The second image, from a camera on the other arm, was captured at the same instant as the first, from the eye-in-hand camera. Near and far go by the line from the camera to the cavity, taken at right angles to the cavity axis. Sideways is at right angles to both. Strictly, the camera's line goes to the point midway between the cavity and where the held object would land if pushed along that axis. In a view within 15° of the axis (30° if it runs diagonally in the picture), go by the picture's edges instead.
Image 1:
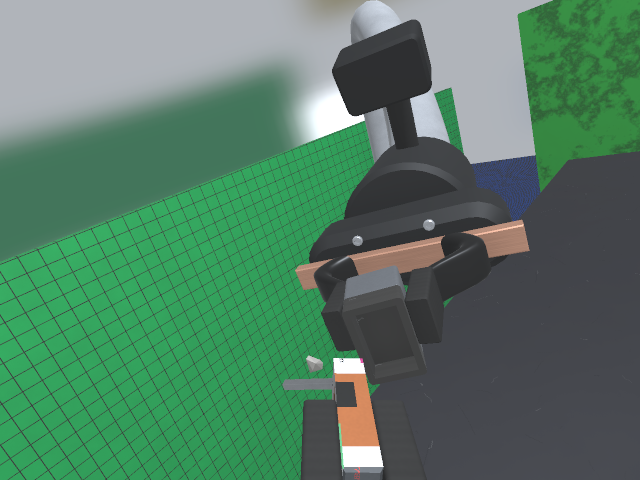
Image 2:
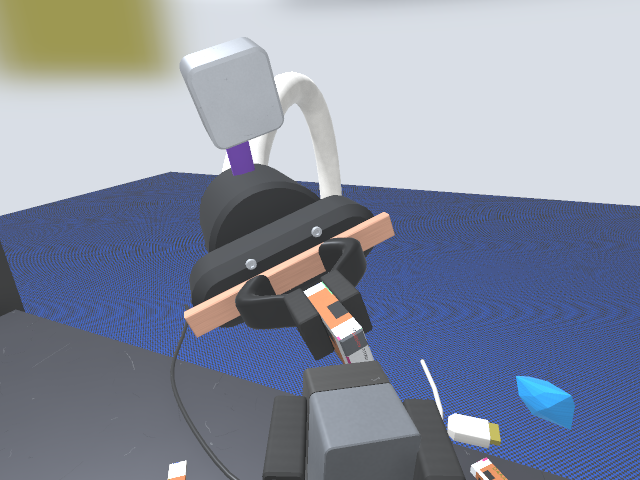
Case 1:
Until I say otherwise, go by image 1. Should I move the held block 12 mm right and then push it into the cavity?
No. Tilt the held block's back end 8 deg left and 2 deg to the far side, pivoting on its leading end. Twist it 22 deg counterclockwise, as seen from its back end. Then make that move, and slide it straight in.
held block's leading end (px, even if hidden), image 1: (346, 384)
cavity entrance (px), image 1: (385, 343)
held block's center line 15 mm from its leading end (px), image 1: (350, 424)
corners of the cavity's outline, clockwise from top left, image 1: (350, 317), (396, 305), (418, 369), (375, 378)
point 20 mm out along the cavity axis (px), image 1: (387, 387)
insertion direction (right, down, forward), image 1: [0.12, -0.36, 0.92]
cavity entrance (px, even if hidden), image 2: (339, 412)
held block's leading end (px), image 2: (360, 357)
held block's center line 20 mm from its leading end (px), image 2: (335, 324)
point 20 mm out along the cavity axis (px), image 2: (322, 365)
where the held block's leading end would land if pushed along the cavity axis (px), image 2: (381, 398)
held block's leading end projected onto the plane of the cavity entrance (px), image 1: (349, 345)

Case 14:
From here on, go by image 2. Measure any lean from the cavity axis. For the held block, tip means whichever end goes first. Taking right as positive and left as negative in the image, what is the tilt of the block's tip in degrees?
8°

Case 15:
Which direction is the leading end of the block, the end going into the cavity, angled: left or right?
right
